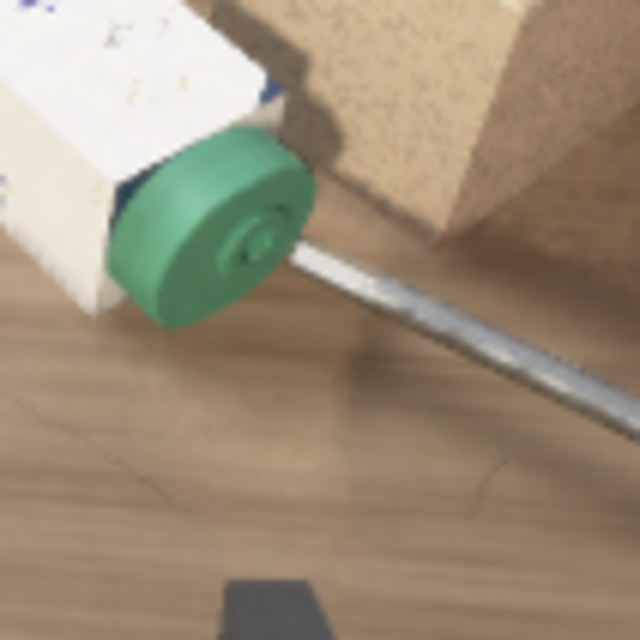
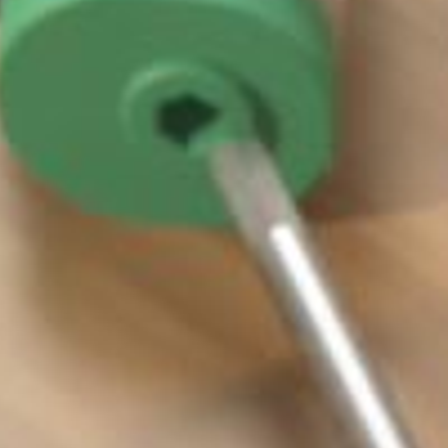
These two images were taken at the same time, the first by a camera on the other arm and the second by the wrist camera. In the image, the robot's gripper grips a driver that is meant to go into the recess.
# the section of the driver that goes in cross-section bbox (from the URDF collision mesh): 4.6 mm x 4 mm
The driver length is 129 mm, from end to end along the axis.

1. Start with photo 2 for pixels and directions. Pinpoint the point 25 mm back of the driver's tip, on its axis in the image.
[357, 400]

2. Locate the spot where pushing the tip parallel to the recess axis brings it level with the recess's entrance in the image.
[235, 129]

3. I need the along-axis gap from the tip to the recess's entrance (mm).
3.0 mm

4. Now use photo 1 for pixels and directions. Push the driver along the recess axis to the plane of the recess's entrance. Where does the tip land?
[277, 234]

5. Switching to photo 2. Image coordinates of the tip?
[234, 156]

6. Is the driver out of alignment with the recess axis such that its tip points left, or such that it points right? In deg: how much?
left, 20°

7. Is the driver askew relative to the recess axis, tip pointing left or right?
left

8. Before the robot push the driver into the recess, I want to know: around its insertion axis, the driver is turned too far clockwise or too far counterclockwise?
Too far counterclockwise

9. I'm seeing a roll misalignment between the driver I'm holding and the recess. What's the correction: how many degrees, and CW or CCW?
14° CW

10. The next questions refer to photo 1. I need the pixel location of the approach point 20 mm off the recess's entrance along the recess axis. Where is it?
[381, 359]

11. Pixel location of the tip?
[295, 251]

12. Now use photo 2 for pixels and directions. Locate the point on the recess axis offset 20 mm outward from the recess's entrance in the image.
[185, 314]

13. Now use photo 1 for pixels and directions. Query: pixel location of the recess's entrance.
[256, 246]

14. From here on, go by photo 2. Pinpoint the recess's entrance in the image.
[190, 123]
